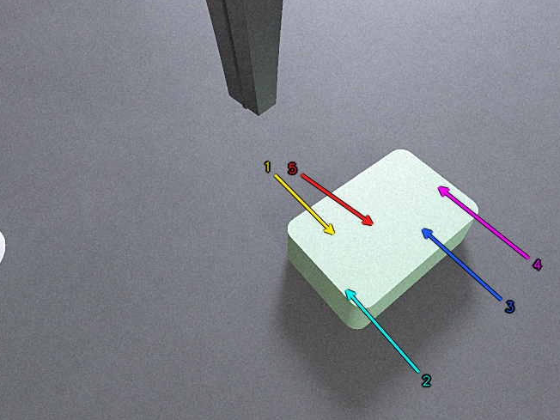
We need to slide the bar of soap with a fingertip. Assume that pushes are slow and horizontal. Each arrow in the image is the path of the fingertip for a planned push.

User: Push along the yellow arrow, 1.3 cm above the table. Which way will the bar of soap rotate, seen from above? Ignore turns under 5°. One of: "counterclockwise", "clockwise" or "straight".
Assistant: counterclockwise
